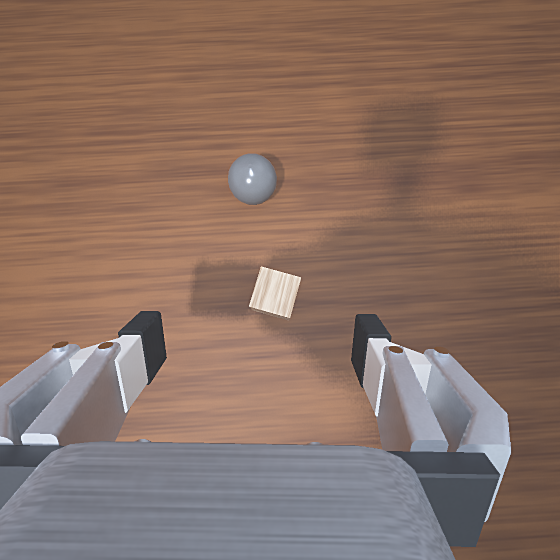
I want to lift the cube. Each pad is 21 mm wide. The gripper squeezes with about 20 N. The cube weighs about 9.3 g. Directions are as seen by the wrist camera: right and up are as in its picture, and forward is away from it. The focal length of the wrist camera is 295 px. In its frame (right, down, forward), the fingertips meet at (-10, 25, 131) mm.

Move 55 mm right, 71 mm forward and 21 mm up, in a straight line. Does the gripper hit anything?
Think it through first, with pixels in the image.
Path of the gripper's tip: (258, 337) to (346, 286)
Height above the table: 63 mm to -3 mm
After 56 mm, a finger hits the cube at (249, 306).
Answer: Yes

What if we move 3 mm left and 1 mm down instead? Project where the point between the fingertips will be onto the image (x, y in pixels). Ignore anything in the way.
(251, 340)

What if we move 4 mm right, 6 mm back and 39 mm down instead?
(266, 432)

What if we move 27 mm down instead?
(258, 398)
